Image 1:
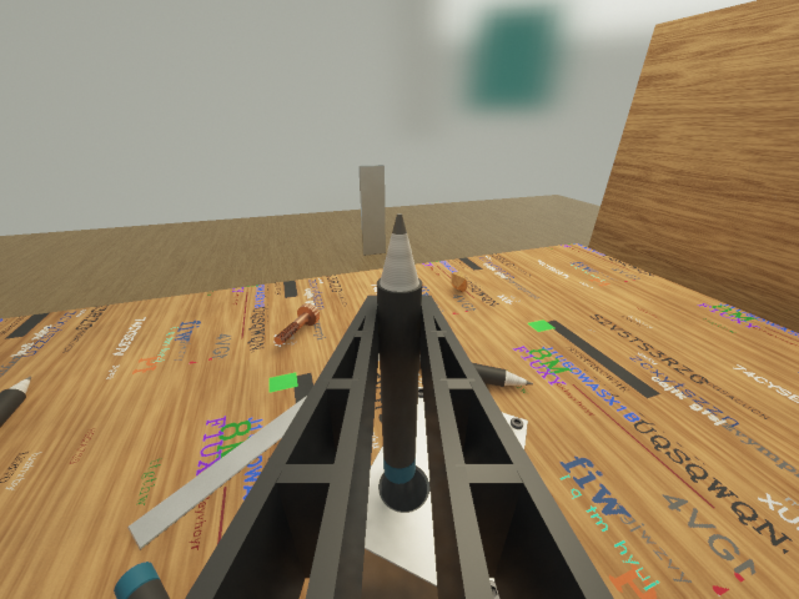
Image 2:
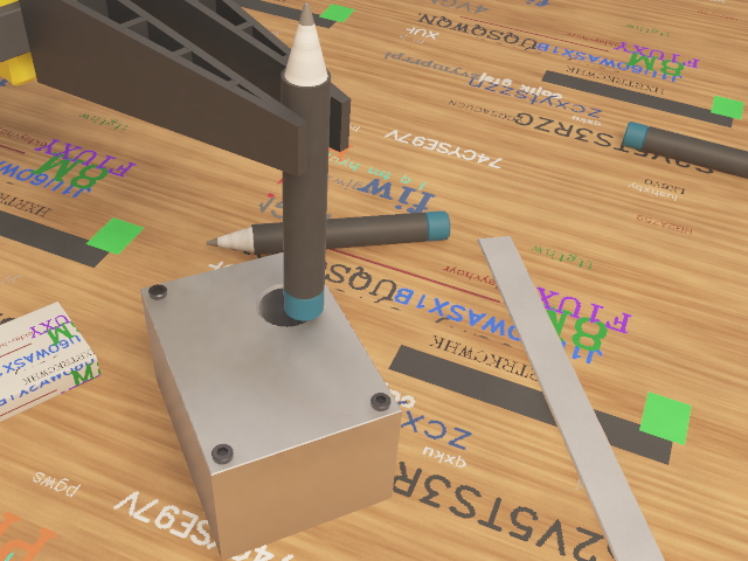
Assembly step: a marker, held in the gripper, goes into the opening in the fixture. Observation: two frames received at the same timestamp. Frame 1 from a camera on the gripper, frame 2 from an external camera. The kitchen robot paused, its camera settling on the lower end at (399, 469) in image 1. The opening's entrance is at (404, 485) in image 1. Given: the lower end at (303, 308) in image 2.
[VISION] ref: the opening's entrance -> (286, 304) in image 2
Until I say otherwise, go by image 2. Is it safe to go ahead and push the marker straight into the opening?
Not yet. Shift the marker 6 mm left and 3 mm away from the camera. Then push it straight in.
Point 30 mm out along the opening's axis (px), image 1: (405, 441)
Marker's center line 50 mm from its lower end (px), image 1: (399, 389)
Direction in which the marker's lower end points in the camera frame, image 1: [0.00, 0.88, 0.48]
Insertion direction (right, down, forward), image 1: [-0.01, 0.87, 0.48]
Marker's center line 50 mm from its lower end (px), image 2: (304, 200)
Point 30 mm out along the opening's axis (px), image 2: (285, 243)
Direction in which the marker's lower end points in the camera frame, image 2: [-0.06, 0.73, 0.68]
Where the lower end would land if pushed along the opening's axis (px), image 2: (303, 310)
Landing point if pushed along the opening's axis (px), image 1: (399, 471)
